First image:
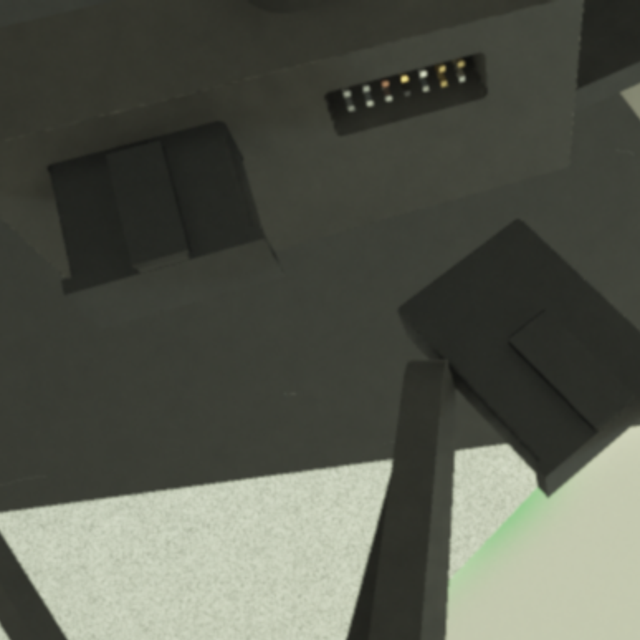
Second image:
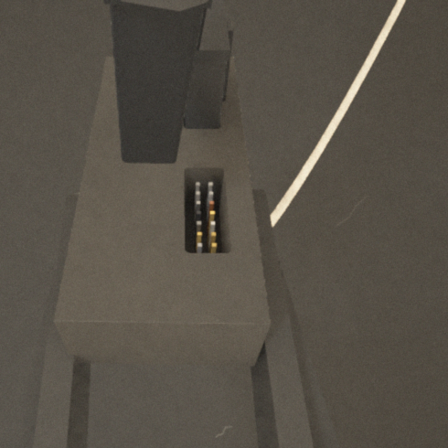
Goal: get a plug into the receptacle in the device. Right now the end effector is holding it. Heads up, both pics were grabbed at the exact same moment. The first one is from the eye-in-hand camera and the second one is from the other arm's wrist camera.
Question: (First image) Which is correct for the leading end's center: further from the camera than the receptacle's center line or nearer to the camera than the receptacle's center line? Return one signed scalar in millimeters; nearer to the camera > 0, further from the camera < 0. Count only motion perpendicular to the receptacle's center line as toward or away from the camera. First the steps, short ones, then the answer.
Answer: The first image: leading end at x=462, y=277, receptacle at x=409, y=95
The second image: leading end at x=149, y=99, receptacle at x=206, y=207
Let g be the gap along the axis, d the offset away from the first image's camera, and s the offset to the right in the first image
s ≈ -1.9 mm
In the first image it looks 22.3 mm out along the axis: 0.74 g + 0.67 d + 0.01 s = 22.3
In the second image it looks -9.5 mm across the axis (right is positive): -0.97 d + 0.23 s = -9.5
Solving: g = 21.7 mm, d = 9.3 mm
=> -9.3
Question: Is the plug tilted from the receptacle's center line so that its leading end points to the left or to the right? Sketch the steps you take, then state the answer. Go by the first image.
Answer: Leading end at x=462, y=277
20 mm back along its center line: x=564, y=378
If it were straight, that would be at x=513, y=411
The difference has a component of 59.2 px to the right
At about 8.04 px/mm, that's 59.2 / 8.04 = 7.4 mm
Its rear end leans asin(7.4 / 20) = 22° that way, so its leading end points to the left
=> Left
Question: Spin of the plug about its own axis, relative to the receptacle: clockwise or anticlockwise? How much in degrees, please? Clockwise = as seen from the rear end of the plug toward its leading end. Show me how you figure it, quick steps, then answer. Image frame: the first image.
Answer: Across its leading end, its midline runs from x=401, y=323 to x=521, y=232
Matched to the receptacle, that would run from x=400, y=322 to x=521, y=234
So it's rolled about 2° anticlockwise
=> 2 degrees anticlockwise
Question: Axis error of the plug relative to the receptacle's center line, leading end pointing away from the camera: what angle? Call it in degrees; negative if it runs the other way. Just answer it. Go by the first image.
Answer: +2
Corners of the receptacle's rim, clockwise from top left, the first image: x=322, y=93, x=485, y=51, x=488, y=97, x=337, y=137
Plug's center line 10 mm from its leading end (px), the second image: x=151, y=48
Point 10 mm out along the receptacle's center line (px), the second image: x=209, y=165
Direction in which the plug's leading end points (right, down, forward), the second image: [-0.06, 0.28, 0.96]
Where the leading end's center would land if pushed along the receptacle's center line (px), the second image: x=154, y=203
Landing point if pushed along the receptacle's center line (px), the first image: x=413, y=146
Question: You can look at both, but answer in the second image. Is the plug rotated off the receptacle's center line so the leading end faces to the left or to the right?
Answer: Left
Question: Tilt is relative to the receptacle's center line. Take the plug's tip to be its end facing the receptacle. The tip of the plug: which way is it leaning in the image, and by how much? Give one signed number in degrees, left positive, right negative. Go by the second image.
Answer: 5°
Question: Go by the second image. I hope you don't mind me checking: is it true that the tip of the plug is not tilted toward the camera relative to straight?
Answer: Yes
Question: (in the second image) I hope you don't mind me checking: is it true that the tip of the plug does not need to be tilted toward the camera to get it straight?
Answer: No
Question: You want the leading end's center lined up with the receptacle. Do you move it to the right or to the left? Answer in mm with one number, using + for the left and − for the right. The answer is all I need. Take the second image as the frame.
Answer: -9.4
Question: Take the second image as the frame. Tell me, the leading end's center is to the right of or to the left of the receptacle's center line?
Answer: Left
